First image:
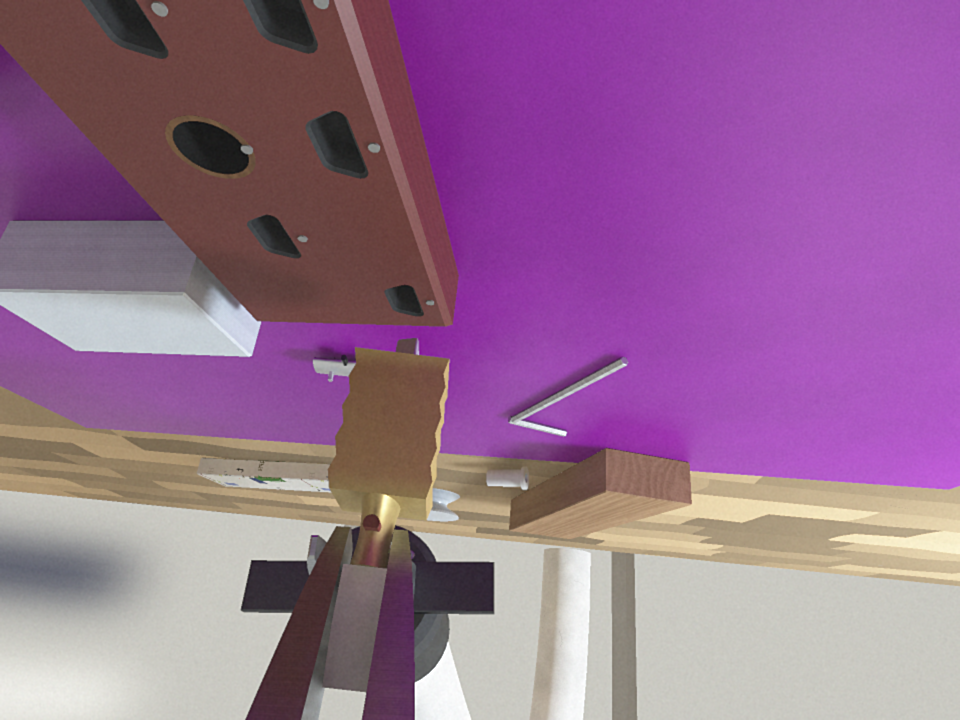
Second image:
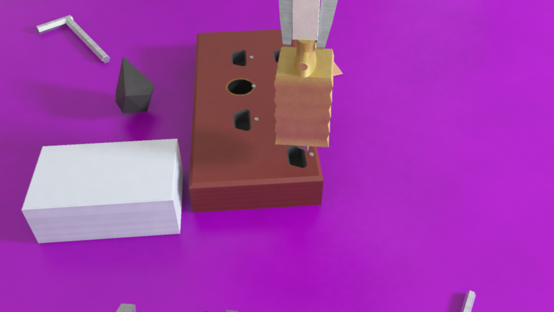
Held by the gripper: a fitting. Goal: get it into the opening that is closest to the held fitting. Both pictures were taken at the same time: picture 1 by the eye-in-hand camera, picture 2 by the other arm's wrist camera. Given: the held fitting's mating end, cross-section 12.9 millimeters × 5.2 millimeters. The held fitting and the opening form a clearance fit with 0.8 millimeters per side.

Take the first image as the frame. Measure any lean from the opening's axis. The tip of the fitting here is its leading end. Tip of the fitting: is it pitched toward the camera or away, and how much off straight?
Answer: Away, 3°
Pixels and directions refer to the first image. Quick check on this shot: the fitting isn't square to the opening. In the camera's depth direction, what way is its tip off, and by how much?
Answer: Away from the camera, 3°
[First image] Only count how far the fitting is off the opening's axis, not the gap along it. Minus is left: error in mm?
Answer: 3 mm
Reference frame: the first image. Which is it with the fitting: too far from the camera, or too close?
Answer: Too far from the camera, 3 mm.
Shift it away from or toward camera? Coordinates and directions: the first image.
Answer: Toward
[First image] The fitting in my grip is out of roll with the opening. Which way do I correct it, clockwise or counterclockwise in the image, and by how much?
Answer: Counterclockwise, by 10°.
